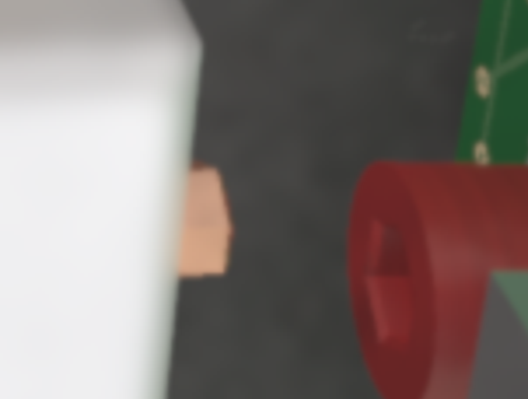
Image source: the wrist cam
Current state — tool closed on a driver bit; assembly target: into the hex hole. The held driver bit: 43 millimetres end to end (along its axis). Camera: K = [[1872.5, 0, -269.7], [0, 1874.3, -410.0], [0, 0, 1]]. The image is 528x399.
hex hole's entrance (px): [389, 284]
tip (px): [218, 215]
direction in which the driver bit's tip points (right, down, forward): [1.00, -0.02, 0.05]
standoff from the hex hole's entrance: 9.1 mm
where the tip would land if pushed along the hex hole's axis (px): [396, 219]
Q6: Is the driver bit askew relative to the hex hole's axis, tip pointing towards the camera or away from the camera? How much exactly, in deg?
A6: 0 degrees
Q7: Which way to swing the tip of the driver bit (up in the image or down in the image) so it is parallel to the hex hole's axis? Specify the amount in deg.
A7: 3 degrees down
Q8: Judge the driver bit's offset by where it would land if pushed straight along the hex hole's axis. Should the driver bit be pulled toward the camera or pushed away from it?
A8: pushed
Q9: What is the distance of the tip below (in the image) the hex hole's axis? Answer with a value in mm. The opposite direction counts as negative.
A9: -3.2
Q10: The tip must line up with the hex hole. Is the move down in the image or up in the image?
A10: down
